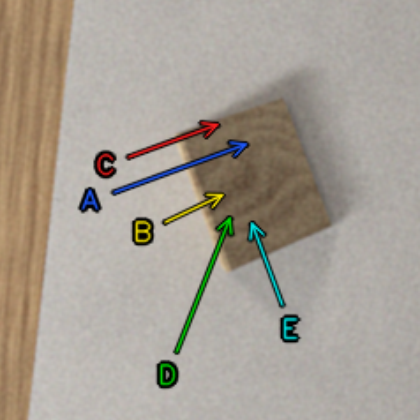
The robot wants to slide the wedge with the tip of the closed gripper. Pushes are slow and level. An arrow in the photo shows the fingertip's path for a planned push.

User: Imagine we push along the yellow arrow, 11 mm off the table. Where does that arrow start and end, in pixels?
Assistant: From (165, 222) to (222, 195)

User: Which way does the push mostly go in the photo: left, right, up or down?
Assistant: right

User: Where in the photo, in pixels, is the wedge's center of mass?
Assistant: (239, 186)

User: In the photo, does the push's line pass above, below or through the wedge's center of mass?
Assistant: Through it

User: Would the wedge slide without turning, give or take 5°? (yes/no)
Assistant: yes
